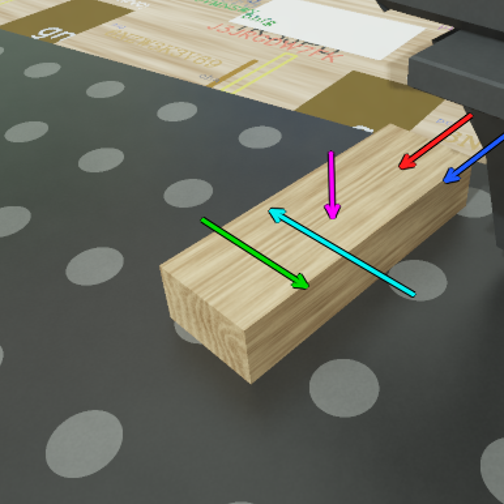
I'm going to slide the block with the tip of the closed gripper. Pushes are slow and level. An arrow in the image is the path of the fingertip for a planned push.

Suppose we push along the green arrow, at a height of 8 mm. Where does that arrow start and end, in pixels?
From [203, 220] to [305, 286]

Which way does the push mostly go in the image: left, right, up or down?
right

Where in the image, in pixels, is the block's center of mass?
[332, 232]

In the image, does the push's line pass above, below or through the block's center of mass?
Below it

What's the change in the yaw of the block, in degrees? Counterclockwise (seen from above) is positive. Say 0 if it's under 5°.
33
